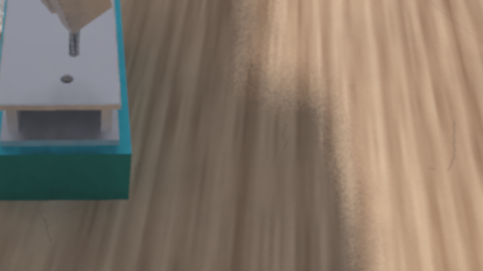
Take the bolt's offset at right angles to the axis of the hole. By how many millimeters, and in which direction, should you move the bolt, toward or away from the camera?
2.1 mm toward the camera
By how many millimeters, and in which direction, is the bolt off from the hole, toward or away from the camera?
2.1 mm away from the camera
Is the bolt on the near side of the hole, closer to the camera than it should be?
No
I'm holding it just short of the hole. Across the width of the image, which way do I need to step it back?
To the left.
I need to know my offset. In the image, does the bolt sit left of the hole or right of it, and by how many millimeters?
Right of it, 2.0 mm
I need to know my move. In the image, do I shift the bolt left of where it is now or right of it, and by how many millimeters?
Left of it, 2.0 mm
